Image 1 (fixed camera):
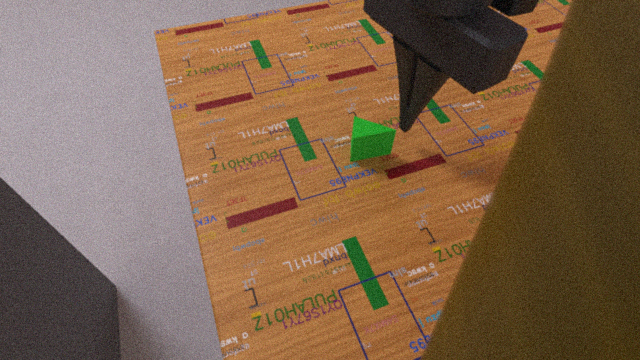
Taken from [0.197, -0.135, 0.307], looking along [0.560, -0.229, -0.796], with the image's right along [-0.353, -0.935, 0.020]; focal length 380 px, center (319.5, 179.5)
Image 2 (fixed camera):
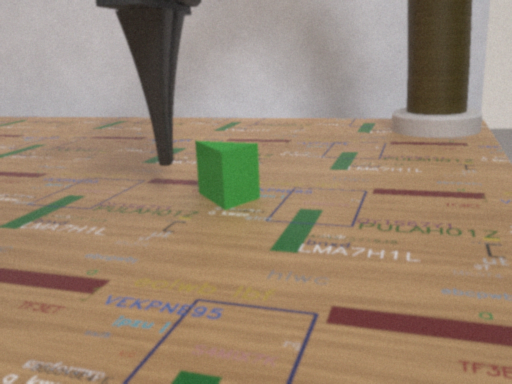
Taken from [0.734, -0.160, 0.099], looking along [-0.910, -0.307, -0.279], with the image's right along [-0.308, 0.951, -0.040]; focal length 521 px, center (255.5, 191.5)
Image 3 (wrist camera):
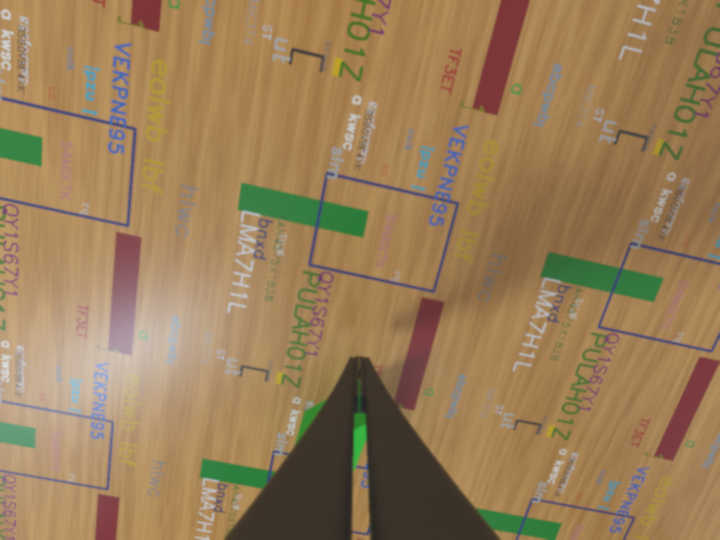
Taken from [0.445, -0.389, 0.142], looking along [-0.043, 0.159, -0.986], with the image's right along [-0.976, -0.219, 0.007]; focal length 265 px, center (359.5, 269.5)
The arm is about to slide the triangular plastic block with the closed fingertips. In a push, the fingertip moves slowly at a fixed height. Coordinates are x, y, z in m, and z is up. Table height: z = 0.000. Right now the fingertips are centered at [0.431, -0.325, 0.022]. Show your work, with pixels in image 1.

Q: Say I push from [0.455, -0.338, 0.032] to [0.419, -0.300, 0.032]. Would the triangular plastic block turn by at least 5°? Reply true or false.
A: Center of mass: [365, 140]
Path: [405, 104] to [390, 135]
Looking along the push, its line passes 0.023 m left of the center of mass.
Pushing on the left turns it clockwise.
Answer: true
